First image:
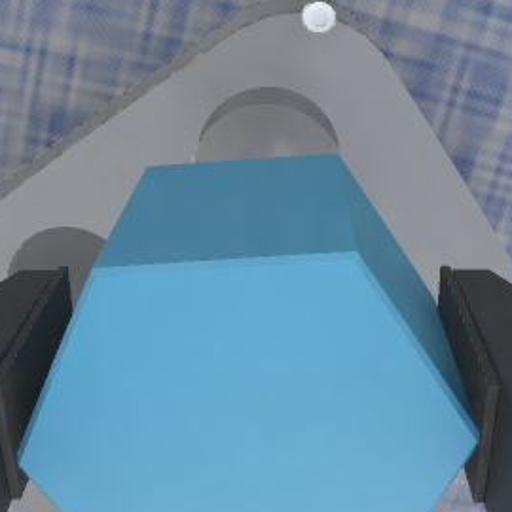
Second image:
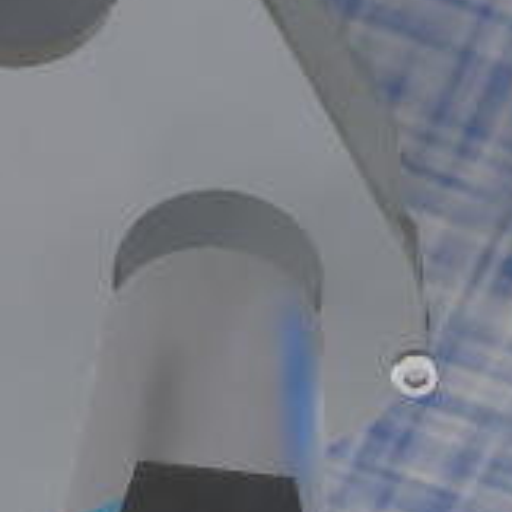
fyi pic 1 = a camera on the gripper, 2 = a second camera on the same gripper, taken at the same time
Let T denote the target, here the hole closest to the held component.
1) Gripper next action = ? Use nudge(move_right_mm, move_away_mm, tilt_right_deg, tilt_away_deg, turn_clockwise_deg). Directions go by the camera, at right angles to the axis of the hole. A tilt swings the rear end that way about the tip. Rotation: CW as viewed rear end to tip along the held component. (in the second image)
nudge(0.0, 0.0, 0, 0, 0)
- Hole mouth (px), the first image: (268, 156)
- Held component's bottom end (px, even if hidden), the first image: (266, 175)
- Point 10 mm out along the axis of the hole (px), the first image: (267, 172)
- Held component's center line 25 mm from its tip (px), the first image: (262, 226)
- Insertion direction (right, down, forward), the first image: [0.00, -0.42, 0.91]
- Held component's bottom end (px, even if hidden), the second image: (213, 336)
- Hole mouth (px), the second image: (218, 284)
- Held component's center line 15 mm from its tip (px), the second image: (205, 412)
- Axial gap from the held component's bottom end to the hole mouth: 11.7 mm
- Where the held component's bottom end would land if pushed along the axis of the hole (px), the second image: (218, 284)
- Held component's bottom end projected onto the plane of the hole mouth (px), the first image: (268, 156)
